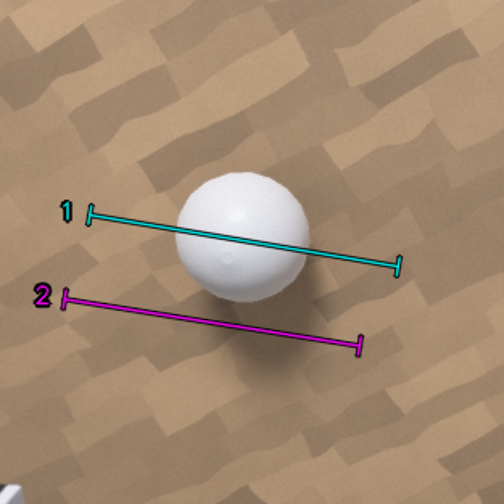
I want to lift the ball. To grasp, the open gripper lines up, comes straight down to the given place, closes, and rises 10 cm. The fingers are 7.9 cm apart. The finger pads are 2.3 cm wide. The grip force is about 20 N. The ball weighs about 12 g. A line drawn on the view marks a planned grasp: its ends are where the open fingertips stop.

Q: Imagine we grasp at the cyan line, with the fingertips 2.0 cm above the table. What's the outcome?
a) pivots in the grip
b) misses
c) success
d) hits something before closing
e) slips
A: c
